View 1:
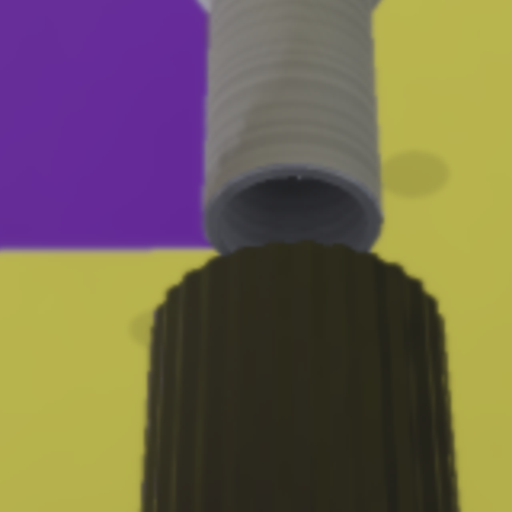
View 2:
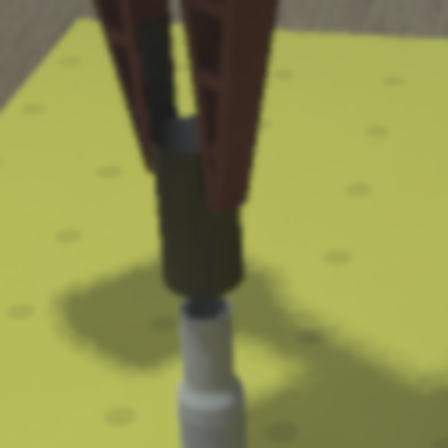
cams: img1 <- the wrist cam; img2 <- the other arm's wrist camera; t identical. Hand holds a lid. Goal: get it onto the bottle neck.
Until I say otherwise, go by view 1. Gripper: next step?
It's lined up and straight, so push it straight on.
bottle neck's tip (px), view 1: (293, 225)
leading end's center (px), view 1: (297, 334)
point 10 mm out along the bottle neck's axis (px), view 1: (294, 386)
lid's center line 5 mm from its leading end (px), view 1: (298, 420)
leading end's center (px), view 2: (203, 276)
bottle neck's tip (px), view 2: (204, 306)
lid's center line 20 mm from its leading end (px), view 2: (197, 185)
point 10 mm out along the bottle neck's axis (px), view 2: (201, 263)
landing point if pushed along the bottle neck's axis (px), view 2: (205, 306)
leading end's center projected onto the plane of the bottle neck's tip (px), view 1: (296, 225)
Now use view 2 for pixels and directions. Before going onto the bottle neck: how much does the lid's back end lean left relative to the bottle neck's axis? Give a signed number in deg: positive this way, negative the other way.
0
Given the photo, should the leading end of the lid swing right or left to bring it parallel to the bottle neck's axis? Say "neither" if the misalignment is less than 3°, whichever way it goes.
neither
